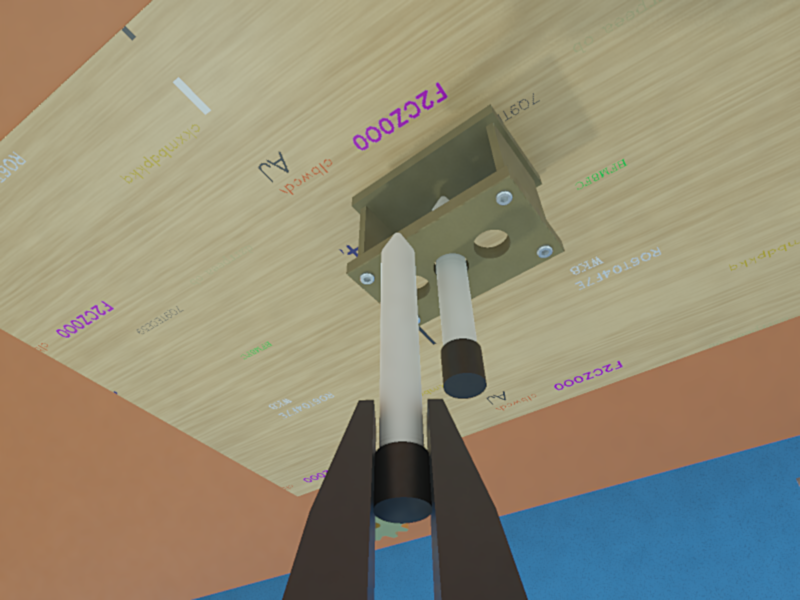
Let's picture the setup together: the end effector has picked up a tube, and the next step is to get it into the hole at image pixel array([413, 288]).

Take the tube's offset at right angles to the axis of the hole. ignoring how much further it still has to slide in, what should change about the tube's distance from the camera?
make it farther

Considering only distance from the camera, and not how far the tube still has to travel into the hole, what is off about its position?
It is too close to the camera

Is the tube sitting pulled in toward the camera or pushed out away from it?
Pulled in toward the camera, 27.7 mm.

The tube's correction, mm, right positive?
4.9 mm

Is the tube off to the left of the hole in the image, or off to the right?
It's off to the left.

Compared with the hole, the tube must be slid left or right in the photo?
Right
